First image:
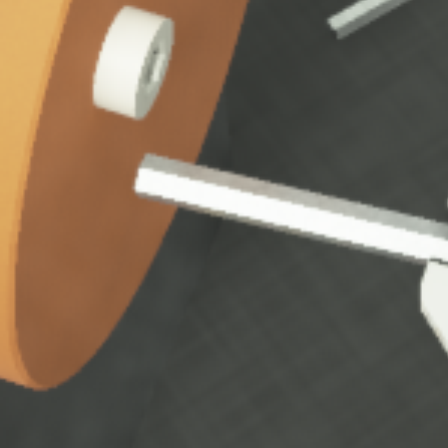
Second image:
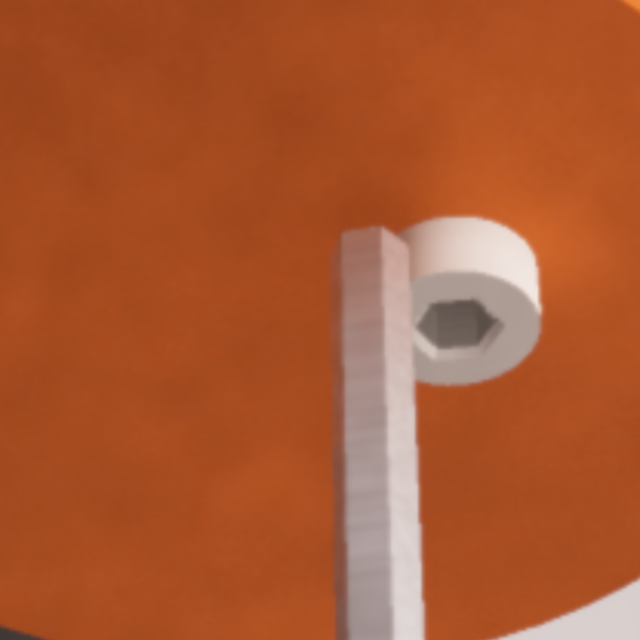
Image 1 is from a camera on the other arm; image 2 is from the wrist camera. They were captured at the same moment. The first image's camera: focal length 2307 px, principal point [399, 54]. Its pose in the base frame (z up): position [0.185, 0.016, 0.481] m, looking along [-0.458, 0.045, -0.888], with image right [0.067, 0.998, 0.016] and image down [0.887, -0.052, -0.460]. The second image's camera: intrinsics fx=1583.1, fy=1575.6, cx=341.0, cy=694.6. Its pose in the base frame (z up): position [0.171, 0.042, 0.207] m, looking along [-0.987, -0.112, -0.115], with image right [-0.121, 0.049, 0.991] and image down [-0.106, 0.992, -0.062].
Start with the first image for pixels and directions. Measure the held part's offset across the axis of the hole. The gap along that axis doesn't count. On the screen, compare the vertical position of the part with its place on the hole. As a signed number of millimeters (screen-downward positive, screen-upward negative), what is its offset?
+14.1 mm
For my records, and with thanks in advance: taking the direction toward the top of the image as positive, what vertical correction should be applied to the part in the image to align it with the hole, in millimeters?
+14.1 mm
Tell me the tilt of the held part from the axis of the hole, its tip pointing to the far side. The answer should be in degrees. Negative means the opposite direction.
-1
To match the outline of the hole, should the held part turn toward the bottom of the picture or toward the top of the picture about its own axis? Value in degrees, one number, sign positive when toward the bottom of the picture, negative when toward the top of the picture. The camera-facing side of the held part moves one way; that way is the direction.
-6
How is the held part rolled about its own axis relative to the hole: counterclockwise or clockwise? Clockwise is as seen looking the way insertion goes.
Counterclockwise
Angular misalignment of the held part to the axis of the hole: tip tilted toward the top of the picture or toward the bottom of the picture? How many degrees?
4 degrees down
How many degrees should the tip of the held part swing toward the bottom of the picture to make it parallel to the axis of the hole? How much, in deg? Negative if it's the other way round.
-4
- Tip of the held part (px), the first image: [139, 174]
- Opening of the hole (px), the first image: [154, 68]
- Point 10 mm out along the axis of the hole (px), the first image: [224, 90]
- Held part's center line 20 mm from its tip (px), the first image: [283, 208]
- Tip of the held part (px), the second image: [368, 248]
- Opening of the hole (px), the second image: [455, 330]
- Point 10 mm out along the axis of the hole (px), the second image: [459, 425]
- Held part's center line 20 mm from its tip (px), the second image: [374, 470]
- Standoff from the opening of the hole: 0.24 cm
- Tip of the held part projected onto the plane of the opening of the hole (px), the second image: [368, 225]
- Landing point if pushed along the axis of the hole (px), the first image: [123, 169]
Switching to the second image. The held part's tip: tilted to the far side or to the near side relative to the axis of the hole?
Near side
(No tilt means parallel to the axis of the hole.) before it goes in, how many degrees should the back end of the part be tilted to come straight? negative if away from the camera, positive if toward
+4°
